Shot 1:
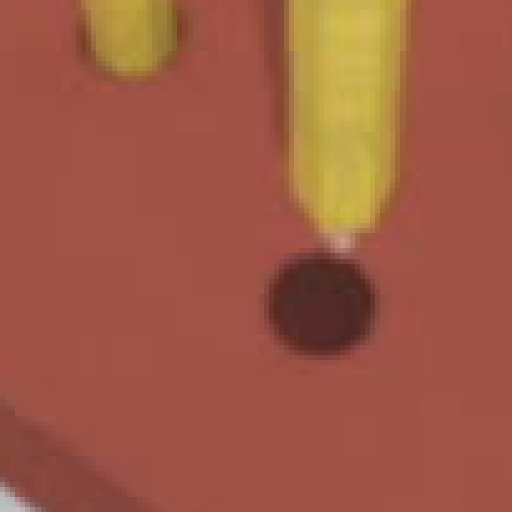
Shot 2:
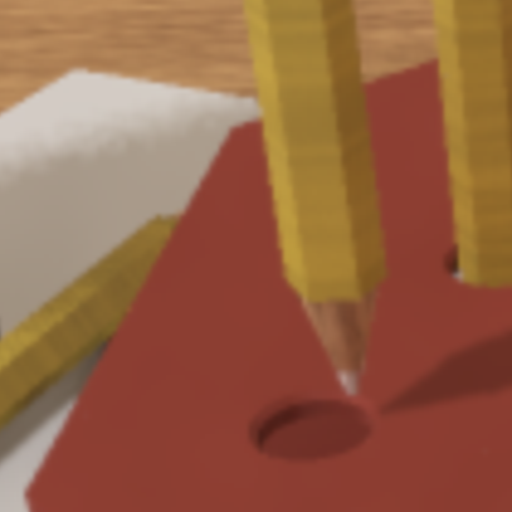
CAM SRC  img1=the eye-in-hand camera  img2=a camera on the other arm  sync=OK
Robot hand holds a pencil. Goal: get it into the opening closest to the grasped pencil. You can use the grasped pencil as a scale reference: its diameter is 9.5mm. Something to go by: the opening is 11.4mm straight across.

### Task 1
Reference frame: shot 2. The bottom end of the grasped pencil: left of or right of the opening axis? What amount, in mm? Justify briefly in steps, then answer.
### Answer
Leading end at (353, 393), opening at (315, 423)
Gap along the axis ≈ 3.5 mm
Pushed straight in, it lands at (357, 422)
Its miss has a component of 42.1 px right
Scale that way ≈ 10.16 px/mm
Offset = 42.1 / 10.16 = 4.1 mm
So: Right, 4.1 mm

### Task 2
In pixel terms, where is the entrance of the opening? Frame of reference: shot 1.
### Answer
(321, 296)

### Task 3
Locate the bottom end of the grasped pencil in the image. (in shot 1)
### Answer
(341, 247)

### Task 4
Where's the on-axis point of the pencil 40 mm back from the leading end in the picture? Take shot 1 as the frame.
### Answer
(346, 47)

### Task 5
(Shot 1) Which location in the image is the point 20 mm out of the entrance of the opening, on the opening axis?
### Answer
(321, 210)

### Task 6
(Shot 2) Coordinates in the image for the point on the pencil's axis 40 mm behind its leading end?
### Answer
(302, 26)

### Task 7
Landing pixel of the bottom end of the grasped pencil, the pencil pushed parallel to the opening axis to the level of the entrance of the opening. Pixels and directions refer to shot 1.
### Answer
(340, 261)

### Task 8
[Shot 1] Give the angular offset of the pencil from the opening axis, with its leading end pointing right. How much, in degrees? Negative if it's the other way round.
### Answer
0
